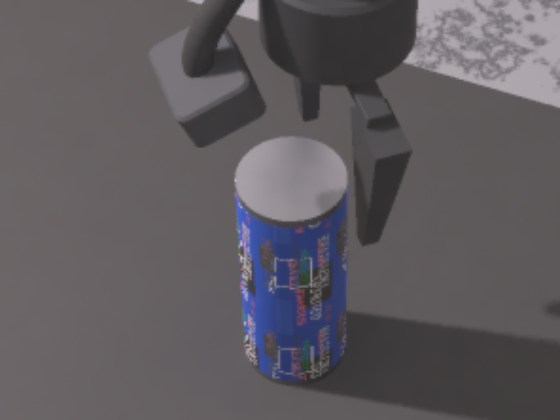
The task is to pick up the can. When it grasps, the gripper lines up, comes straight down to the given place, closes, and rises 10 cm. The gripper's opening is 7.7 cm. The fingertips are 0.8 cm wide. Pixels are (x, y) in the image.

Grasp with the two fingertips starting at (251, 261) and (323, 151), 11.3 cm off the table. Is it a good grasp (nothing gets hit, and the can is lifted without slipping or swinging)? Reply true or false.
true
